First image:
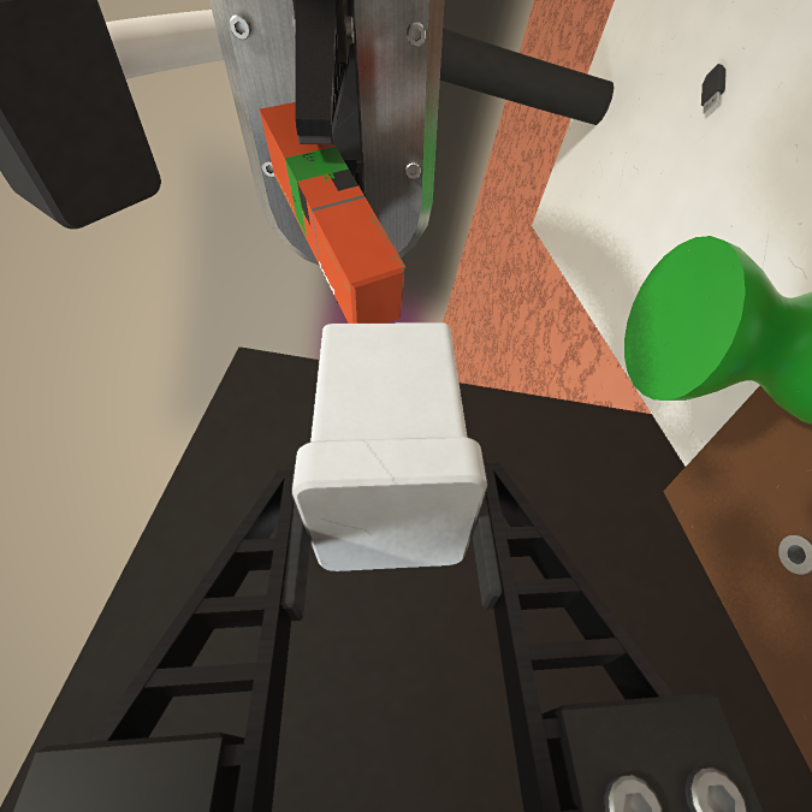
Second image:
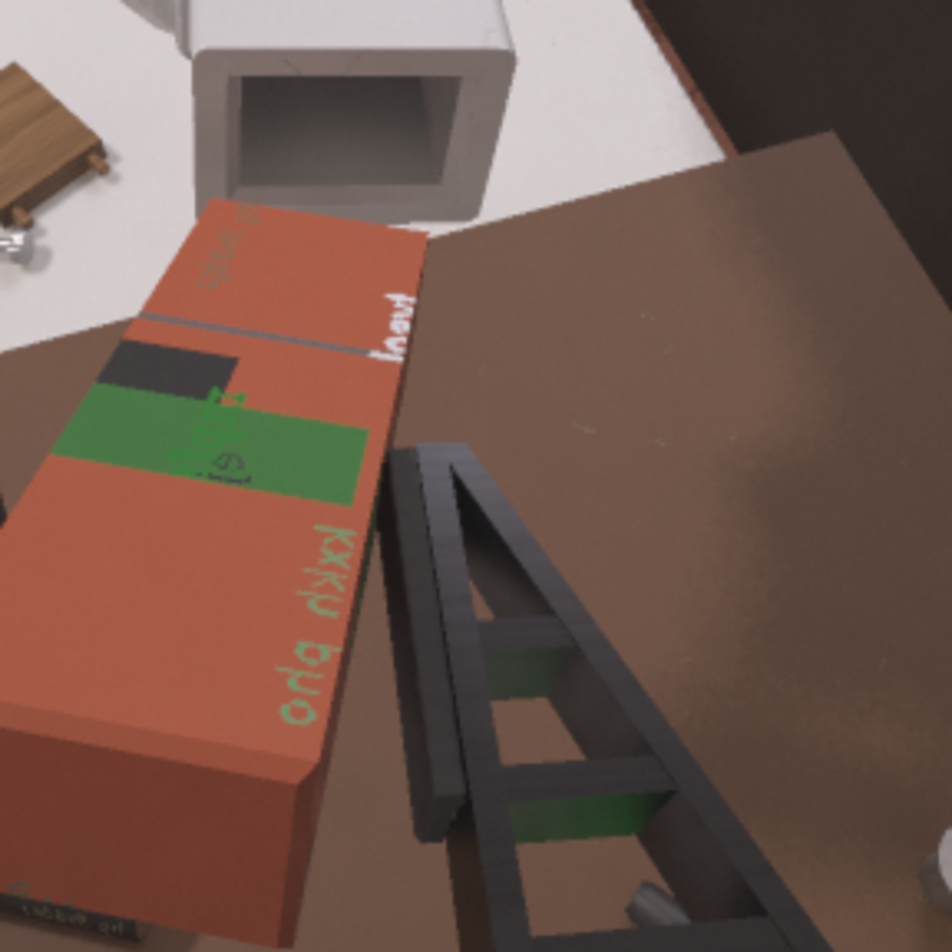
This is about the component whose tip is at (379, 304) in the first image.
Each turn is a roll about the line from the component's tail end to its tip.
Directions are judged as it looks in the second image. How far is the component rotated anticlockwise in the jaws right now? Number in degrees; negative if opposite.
-4
